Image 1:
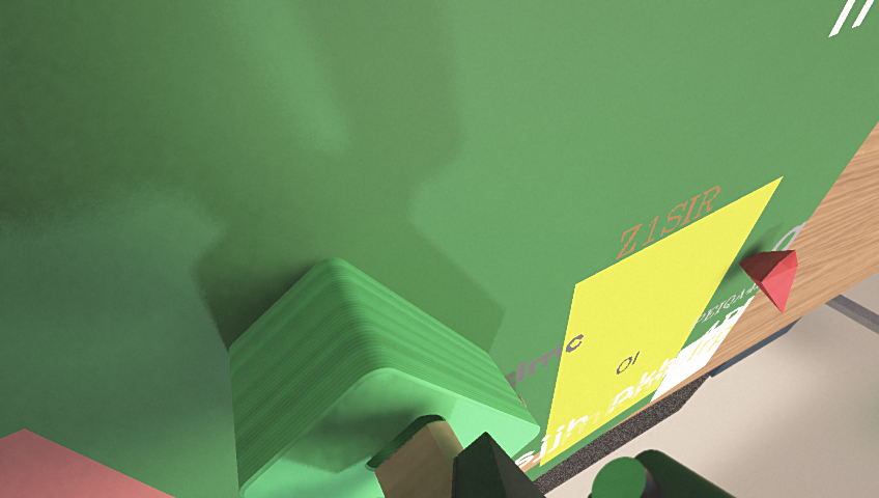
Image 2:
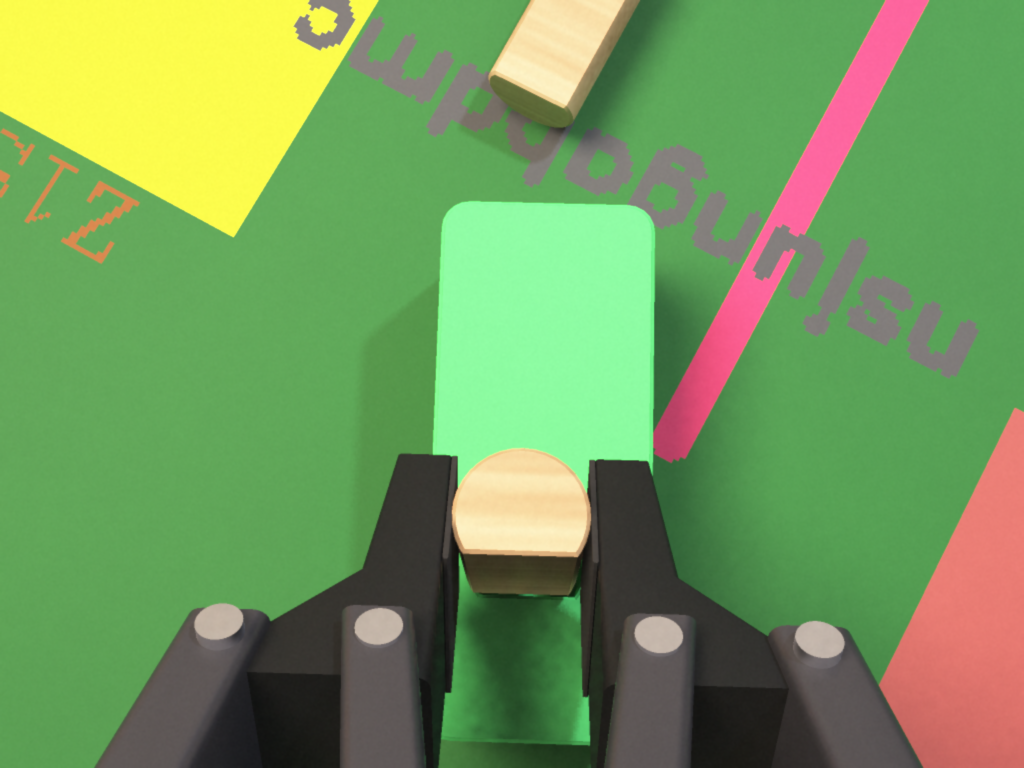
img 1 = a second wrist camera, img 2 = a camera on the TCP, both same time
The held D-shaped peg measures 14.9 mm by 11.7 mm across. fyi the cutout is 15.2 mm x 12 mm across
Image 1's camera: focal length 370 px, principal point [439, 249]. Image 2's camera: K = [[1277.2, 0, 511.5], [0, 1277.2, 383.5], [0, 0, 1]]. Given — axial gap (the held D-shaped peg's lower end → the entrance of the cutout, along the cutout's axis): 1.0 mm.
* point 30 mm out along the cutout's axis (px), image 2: [527, 550]
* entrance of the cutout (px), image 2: [527, 561]

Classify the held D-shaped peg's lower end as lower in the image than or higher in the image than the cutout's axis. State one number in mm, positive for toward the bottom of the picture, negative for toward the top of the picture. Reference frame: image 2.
0
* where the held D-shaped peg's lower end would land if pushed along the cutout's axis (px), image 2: [521, 561]

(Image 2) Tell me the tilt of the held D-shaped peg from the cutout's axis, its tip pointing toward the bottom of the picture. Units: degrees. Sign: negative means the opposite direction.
7

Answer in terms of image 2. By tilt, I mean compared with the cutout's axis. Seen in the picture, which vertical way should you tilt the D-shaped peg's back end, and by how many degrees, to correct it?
Down, 7°

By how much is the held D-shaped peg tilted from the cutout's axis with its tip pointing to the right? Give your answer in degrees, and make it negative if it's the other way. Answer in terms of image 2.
0
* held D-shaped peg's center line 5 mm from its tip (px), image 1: [426, 473]
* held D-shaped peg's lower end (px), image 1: [412, 446]
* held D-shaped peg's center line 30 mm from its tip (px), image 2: [521, 516]
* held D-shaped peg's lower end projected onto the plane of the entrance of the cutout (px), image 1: [410, 440]
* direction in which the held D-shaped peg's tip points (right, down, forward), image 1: [-0.51, -0.62, 0.60]
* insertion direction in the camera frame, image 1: [-0.45, -0.57, 0.69]

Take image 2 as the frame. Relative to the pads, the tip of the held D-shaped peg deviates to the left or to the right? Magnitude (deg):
0 deg
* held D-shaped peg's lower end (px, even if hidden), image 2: [521, 561]
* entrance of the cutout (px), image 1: [407, 443]

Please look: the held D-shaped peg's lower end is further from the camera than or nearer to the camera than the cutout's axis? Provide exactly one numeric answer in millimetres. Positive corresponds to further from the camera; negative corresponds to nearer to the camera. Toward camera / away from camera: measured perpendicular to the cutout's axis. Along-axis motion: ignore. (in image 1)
0

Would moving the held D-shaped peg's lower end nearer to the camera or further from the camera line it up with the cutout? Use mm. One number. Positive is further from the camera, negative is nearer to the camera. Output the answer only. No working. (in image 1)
0

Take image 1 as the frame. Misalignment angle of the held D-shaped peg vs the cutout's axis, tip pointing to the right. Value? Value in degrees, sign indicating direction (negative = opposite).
-3

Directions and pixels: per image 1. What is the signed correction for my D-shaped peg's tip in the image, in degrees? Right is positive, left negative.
3°
